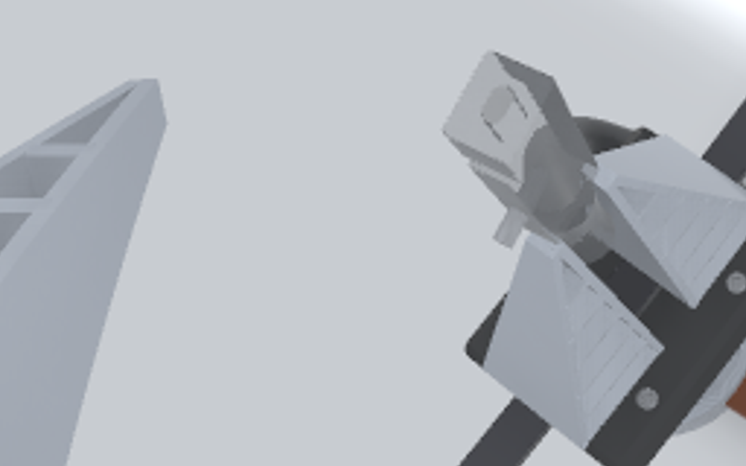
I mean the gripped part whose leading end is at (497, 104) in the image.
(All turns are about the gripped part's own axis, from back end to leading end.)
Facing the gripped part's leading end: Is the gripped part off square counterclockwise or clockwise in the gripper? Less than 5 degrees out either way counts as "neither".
counterclockwise
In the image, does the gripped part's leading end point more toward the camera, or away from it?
toward
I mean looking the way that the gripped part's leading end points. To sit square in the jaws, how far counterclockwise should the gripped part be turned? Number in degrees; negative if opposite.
10
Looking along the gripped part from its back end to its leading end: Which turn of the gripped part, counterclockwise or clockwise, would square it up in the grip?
counterclockwise
